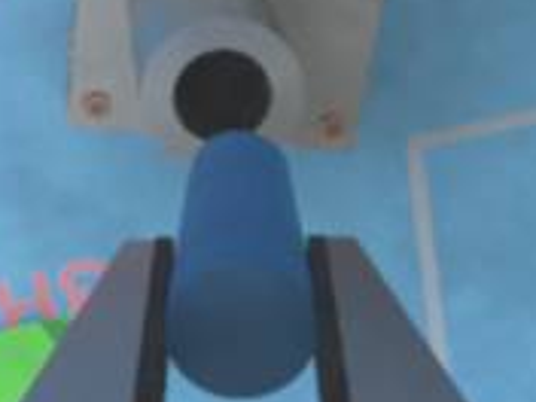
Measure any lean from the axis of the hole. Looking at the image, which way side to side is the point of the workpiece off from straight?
Right
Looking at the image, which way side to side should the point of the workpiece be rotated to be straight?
Left
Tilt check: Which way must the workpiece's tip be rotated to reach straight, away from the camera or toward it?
The tip must be rotated 5° toward the camera.
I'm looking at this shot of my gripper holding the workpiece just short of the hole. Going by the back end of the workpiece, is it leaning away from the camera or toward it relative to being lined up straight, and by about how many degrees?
Toward the camera, 5°
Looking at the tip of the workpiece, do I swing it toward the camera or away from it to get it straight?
Toward
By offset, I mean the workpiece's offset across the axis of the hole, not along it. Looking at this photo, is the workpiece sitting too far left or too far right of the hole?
It's sitting too far left.
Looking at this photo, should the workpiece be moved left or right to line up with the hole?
It should be moved right.
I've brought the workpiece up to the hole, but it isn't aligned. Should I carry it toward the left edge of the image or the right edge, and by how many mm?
The right edge, 1 mm
